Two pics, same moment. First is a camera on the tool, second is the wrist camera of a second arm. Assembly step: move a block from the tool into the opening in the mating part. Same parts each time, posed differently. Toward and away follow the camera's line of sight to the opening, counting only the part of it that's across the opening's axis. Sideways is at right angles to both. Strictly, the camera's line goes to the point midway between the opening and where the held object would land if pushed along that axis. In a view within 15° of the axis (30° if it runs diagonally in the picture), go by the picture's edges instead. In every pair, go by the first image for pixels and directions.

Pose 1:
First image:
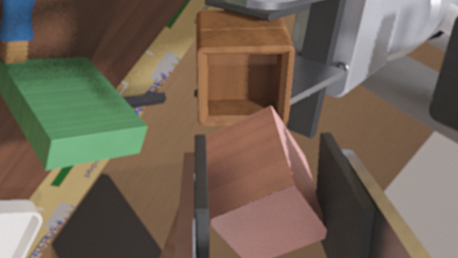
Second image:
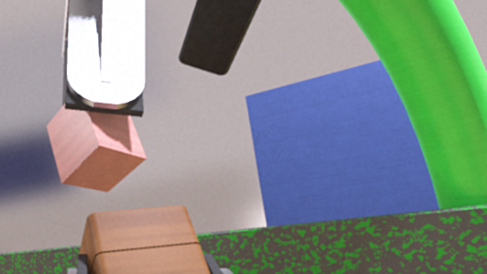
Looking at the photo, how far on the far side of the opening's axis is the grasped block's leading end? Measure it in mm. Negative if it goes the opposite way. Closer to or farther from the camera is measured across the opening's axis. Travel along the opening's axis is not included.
2.2
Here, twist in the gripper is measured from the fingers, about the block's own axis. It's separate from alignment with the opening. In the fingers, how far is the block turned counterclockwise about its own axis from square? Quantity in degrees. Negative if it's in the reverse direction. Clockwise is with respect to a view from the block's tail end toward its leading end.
29
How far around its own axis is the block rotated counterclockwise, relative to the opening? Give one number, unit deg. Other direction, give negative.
30
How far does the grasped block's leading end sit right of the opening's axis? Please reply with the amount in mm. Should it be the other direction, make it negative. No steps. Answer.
-0.3
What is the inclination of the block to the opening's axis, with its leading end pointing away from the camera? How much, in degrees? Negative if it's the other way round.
-5

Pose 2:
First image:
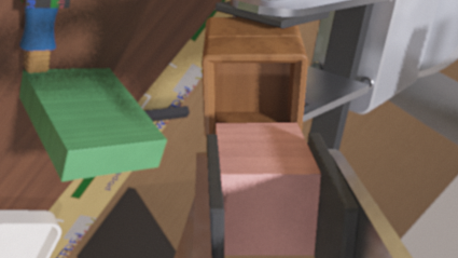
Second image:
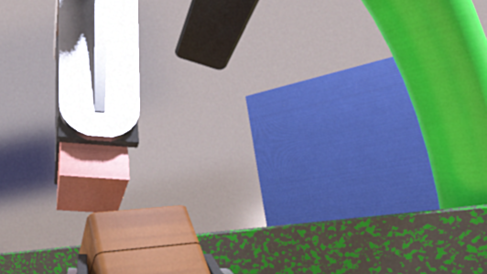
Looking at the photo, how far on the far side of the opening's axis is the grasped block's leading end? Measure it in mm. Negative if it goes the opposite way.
7.8
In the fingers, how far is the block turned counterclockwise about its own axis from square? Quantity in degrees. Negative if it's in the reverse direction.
0
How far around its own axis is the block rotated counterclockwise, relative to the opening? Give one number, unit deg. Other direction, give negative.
-1
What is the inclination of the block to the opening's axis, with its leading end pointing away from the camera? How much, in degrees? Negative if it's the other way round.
10

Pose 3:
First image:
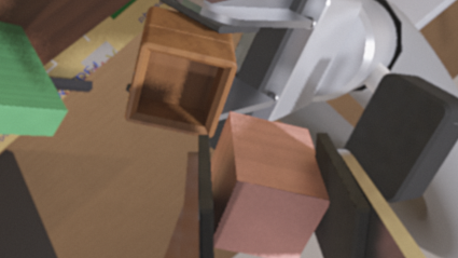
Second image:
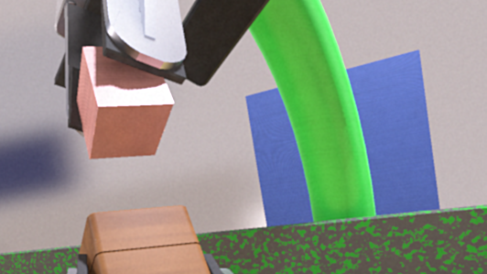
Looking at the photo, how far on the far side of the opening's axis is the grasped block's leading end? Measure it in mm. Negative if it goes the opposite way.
5.4
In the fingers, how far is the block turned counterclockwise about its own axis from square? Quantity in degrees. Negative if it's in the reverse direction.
-17
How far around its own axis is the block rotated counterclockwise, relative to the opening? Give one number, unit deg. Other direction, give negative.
-1
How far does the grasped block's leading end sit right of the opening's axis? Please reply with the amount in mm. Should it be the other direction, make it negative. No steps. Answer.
17.7
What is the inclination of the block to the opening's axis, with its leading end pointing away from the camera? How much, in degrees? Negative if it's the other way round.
1

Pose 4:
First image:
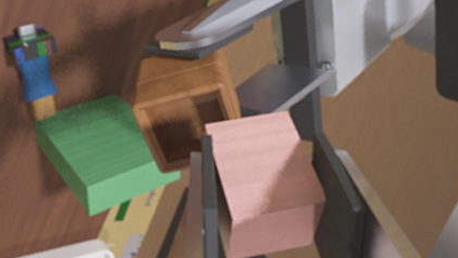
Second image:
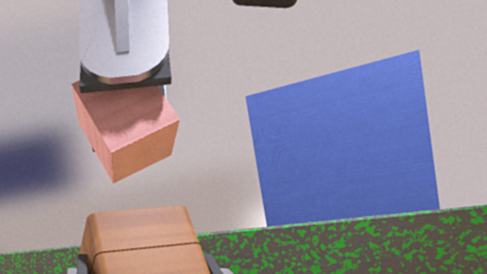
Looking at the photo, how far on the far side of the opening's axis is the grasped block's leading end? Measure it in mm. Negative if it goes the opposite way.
-7.8
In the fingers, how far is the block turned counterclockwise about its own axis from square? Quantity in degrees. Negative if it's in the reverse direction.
-2
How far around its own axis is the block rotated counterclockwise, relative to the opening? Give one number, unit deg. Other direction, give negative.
-16
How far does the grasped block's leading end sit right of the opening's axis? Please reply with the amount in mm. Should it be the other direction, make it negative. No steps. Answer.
12.8
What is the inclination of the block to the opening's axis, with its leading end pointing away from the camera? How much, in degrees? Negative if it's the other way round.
-15

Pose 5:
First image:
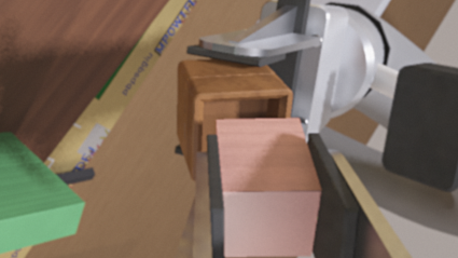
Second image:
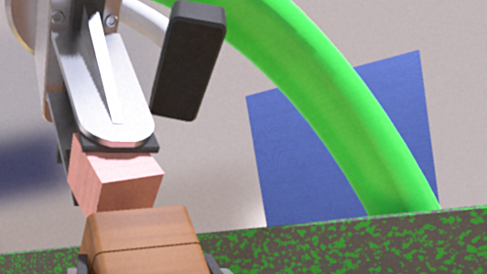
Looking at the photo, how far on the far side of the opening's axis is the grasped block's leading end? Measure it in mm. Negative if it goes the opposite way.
-1.3
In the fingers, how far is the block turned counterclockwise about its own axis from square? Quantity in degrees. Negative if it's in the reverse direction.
0
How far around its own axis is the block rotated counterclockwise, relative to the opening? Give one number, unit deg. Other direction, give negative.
4
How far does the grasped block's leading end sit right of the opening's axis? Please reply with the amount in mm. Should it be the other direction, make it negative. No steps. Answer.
1.4
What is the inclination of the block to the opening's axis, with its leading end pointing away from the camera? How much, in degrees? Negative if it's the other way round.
-3

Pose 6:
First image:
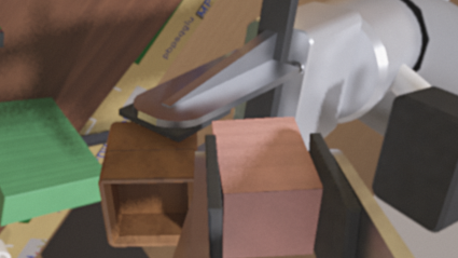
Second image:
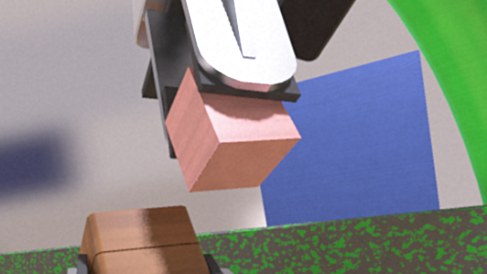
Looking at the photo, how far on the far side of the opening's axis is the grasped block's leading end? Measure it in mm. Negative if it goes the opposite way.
-20.9
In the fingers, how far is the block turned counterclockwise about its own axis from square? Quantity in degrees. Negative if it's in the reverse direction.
0
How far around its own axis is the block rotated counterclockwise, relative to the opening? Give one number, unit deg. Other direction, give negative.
0
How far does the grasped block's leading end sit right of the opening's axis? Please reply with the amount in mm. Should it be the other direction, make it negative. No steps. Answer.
24.7
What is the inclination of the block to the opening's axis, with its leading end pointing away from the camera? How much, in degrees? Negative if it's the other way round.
0
